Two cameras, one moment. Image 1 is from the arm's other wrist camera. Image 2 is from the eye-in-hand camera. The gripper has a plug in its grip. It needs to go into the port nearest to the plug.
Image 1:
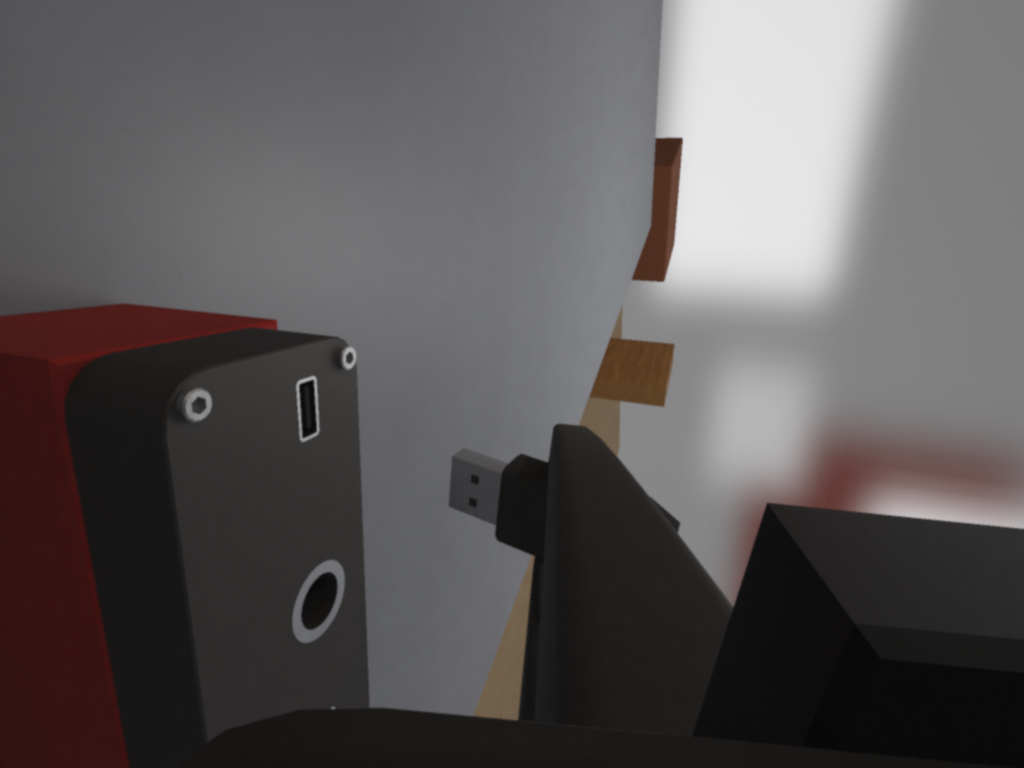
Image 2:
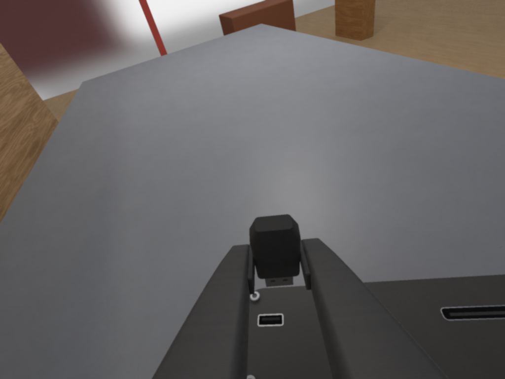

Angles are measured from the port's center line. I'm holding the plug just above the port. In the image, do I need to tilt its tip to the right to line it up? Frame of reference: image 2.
Yes

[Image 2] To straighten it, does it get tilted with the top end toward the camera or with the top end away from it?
Top away

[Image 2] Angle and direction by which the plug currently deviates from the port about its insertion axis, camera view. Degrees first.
4.2° counterclockwise

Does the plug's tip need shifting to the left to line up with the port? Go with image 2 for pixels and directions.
Yes

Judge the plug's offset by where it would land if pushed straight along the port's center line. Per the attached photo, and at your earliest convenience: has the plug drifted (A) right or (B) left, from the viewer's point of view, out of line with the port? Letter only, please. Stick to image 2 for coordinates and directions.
A
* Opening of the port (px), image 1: x=308, y=408
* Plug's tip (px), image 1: x=455, y=477
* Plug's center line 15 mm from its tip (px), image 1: x=521, y=501
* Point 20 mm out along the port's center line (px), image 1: x=387, y=422
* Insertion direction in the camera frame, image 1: [-0.94, -0.12, 0.32]
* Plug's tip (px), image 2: x=279, y=281
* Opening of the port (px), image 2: x=270, y=319
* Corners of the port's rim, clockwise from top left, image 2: x=259, y=315, x=282, y=314, x=282, y=324, x=258, y=325
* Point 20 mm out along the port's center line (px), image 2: x=263, y=301
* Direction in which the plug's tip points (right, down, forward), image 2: [0.12, 0.68, 0.73]
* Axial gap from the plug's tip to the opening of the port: 34.8 mm
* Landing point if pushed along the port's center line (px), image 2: x=289, y=316
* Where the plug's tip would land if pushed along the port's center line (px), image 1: x=315, y=449

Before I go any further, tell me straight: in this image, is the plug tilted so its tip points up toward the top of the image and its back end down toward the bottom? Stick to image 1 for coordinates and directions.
Yes

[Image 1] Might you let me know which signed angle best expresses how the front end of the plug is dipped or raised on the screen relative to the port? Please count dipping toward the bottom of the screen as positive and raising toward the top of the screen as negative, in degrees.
-8.2°
